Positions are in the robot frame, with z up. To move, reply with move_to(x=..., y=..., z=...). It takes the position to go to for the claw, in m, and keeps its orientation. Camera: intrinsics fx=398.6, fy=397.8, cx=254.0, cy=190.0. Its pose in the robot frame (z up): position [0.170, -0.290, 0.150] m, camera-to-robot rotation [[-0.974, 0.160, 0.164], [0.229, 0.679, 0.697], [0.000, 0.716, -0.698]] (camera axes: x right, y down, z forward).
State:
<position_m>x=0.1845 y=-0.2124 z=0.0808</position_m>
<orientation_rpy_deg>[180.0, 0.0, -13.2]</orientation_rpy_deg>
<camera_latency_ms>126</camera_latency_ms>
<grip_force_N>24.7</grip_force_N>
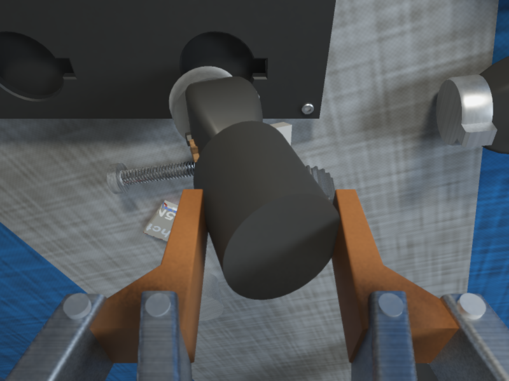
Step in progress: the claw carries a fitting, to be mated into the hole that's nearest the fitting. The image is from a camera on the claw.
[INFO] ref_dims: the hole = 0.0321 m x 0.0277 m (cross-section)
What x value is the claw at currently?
0.1845 m
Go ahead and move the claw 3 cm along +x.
move_to(x=0.2145, y=-0.2124, z=0.0808)
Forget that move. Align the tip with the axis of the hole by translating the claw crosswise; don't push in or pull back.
move_to(x=0.1783, y=-0.2183, z=0.0808)
